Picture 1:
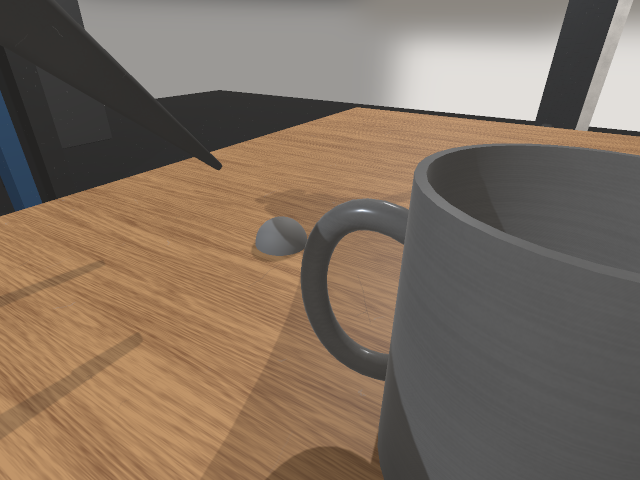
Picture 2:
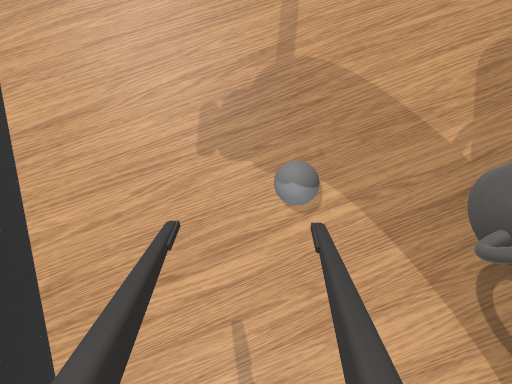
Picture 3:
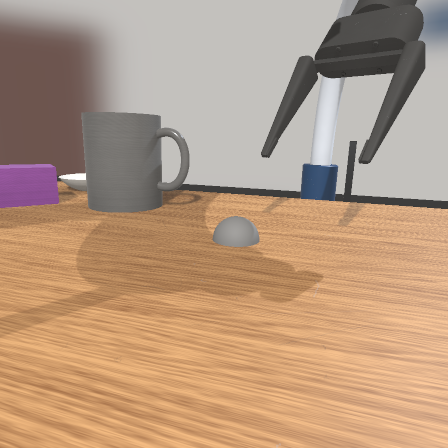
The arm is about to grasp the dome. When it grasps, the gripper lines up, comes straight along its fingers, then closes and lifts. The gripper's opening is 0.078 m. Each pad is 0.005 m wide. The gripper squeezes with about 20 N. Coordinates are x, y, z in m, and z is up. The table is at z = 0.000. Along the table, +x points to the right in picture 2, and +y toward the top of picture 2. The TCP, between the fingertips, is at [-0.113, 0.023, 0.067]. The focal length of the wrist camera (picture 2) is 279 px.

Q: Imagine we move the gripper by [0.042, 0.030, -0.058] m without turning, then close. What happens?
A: It slips out as the fingers close.

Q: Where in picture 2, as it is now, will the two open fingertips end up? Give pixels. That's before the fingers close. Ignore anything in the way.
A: [252, 194] and [347, 195]

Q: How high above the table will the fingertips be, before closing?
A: 0.009 m

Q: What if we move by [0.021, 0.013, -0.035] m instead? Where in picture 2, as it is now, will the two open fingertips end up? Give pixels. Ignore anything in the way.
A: [223, 211] and [330, 212]

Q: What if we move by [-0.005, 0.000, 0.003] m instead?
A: [169, 222] and [302, 224]

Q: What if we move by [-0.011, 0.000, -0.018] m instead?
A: [170, 226] and [288, 227]

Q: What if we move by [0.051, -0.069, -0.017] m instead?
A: [265, 341] and [396, 344]

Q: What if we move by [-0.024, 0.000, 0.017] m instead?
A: [127, 219] and [270, 221]

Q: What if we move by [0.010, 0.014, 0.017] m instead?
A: [191, 193] and [334, 195]

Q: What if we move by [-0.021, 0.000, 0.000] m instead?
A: [144, 223] and [274, 225]

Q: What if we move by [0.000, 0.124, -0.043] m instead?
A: [203, 82] and [295, 83]
